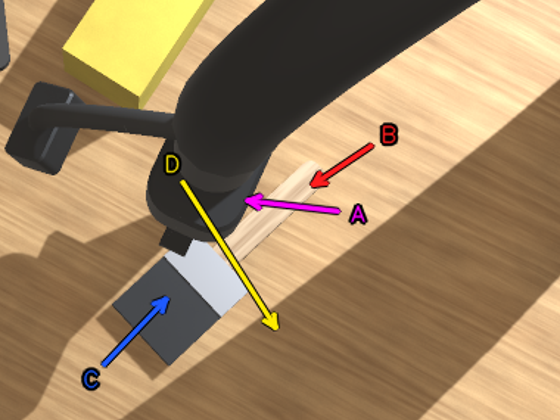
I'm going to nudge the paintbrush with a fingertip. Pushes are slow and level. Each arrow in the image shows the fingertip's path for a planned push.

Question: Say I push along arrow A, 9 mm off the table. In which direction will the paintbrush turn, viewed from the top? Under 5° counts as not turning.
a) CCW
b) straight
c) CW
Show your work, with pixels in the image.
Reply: The push goes from (337, 211) to (248, 200).
In the image, it goes mostly left.
The center of mass is at (212, 268).
The push's line passes above the center of mass.
Pushing left, above the center of mass, turns it counterclockwise.
Answer: a
